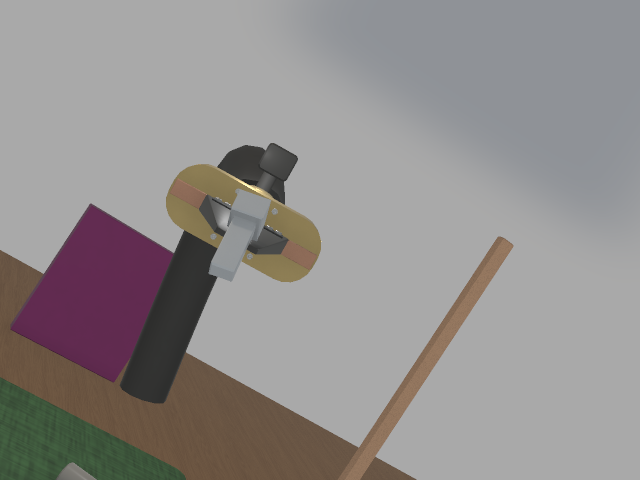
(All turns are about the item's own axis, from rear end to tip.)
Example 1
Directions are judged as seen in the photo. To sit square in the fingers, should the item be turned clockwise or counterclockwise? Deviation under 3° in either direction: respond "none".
clockwise

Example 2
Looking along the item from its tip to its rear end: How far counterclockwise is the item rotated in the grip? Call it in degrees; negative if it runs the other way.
11
